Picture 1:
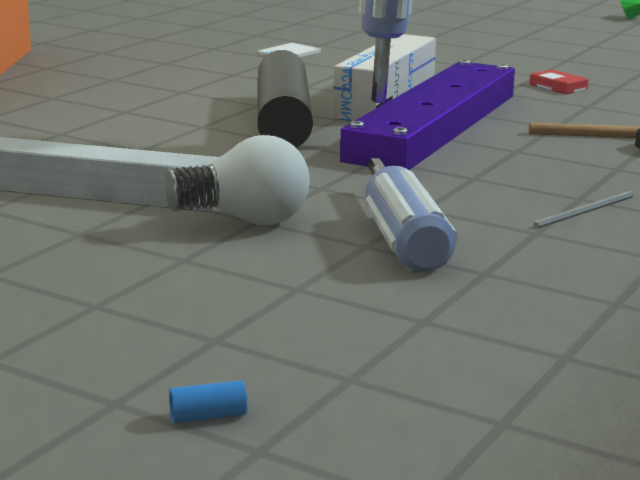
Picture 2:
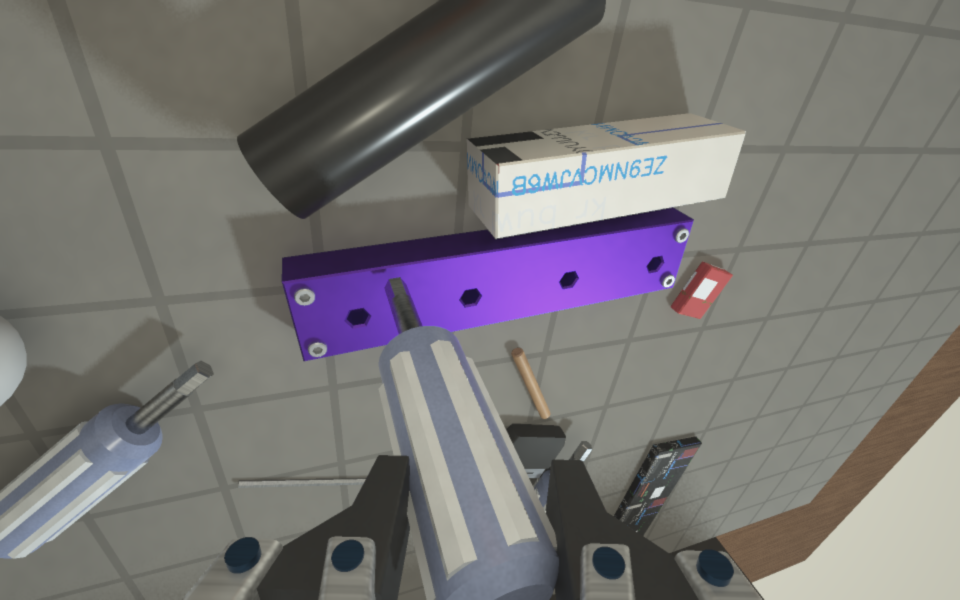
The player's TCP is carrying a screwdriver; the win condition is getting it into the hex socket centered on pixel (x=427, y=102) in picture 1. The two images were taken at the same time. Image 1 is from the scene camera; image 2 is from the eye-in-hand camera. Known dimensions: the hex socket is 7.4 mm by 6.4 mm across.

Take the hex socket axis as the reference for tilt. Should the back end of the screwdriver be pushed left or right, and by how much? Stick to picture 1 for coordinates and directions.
Left, 2°
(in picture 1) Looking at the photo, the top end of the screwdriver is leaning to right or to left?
right
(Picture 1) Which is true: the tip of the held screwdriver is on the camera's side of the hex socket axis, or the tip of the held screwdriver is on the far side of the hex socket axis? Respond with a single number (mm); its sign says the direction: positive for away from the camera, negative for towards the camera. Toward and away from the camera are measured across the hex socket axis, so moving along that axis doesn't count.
-20
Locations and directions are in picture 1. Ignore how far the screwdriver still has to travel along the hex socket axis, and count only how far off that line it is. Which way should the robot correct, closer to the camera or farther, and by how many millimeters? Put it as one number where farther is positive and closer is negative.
+20 mm
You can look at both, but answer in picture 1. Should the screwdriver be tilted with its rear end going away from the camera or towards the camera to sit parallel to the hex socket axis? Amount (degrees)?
Away, 1 deg
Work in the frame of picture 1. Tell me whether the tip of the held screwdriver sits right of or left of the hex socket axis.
Left
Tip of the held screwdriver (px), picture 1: (378, 101)
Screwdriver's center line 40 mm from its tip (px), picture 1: (384, 16)
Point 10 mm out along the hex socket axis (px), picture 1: (427, 82)
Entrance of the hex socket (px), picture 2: (470, 297)
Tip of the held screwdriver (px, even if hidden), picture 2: (395, 285)
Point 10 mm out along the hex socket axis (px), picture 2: (479, 313)
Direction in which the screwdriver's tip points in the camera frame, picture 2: [-0.33, -0.57, 0.75]
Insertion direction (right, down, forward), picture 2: [-0.33, -0.54, 0.77]
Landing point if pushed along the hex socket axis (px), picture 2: (392, 277)
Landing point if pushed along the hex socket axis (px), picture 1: (378, 112)
